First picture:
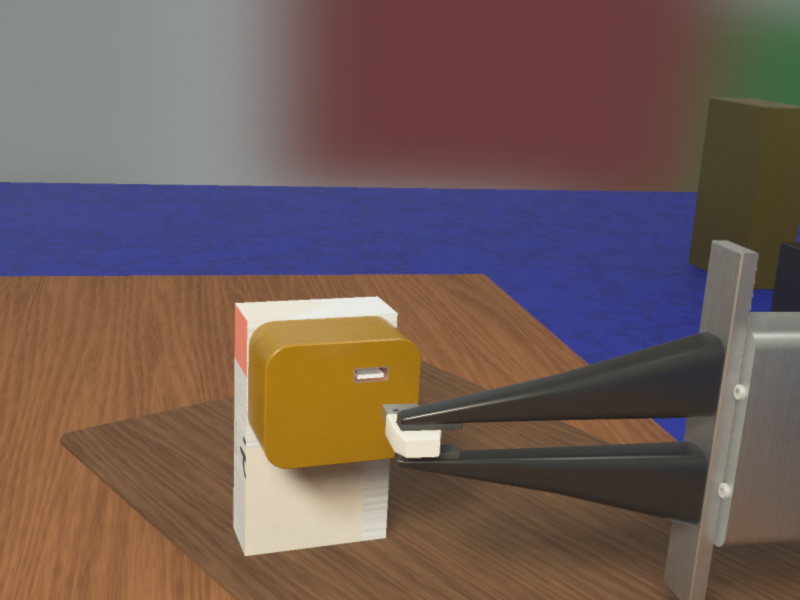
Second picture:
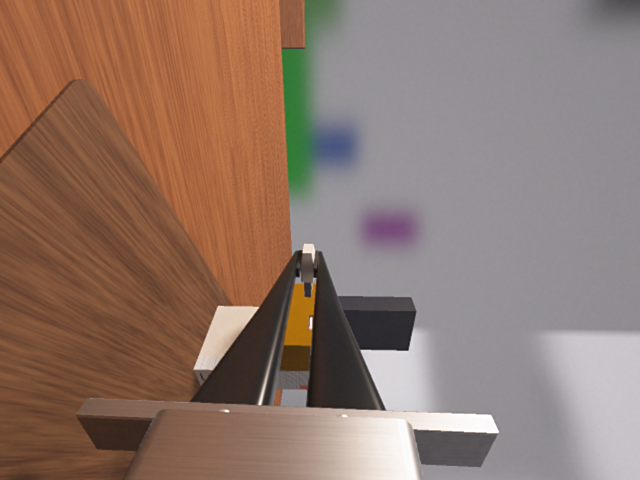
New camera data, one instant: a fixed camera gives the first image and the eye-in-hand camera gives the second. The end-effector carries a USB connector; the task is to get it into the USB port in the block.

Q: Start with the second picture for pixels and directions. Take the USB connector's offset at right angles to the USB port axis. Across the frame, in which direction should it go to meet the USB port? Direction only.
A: right

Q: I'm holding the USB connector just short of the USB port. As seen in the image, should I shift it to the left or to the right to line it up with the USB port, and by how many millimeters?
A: To the right, 2 mm

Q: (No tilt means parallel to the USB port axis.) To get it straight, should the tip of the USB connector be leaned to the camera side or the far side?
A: Lean it 7° to the far side.

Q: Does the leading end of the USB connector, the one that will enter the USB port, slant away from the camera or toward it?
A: toward

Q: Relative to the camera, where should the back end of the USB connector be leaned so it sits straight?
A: Toward the camera
